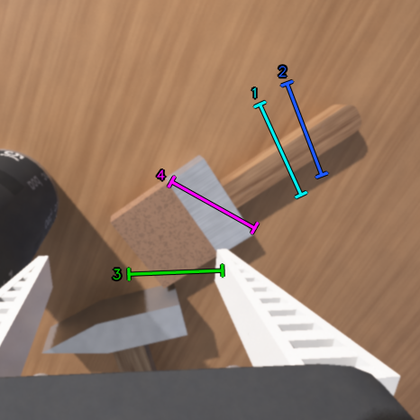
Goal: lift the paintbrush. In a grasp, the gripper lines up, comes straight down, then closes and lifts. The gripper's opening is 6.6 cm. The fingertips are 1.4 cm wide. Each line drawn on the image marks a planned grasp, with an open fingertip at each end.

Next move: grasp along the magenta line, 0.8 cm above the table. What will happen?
A finger hits the paintbrush on the way in.
